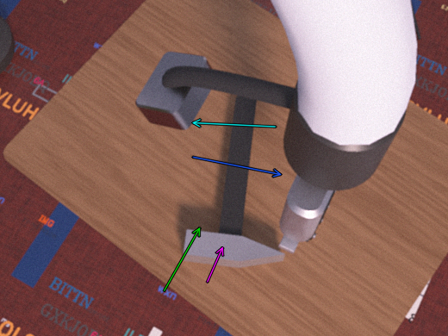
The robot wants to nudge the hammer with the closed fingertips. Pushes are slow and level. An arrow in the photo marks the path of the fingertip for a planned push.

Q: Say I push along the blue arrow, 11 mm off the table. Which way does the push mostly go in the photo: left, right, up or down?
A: right

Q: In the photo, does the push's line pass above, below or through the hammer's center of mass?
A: Above it

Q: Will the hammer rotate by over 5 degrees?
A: Yes.
